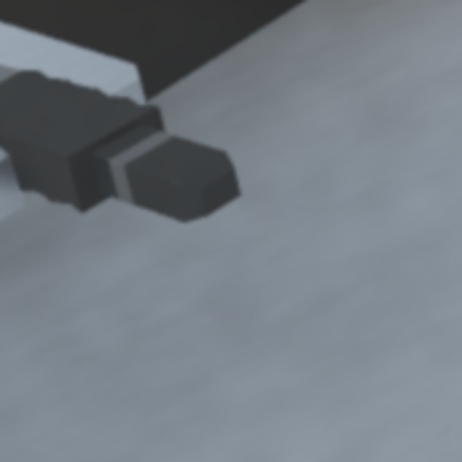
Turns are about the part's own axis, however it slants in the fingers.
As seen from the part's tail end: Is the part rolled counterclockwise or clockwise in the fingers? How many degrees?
0 deg
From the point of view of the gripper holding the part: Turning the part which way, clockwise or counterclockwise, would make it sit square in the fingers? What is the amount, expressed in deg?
0 deg
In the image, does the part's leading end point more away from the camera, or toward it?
Toward
